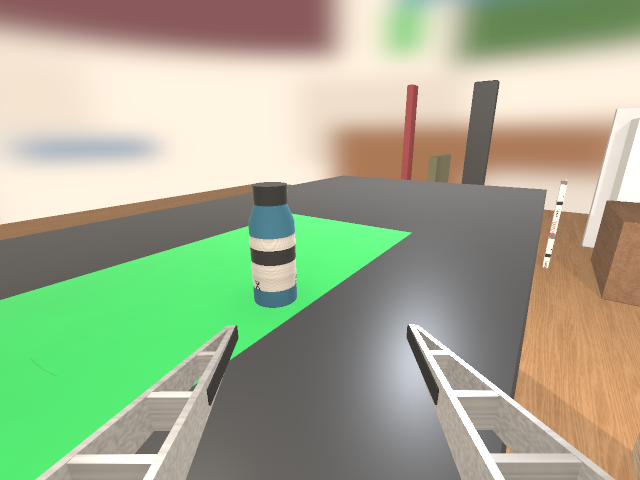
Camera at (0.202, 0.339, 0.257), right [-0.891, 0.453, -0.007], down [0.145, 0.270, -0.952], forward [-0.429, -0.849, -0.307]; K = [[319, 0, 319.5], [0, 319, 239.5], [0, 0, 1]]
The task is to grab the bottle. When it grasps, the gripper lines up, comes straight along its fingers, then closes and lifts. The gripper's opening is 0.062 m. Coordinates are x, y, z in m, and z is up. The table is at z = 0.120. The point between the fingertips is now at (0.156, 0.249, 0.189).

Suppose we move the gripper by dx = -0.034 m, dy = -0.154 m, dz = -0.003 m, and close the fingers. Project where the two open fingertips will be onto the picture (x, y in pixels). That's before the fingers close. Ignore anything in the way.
(235, 228) and (310, 227)

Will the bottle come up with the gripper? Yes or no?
Yes
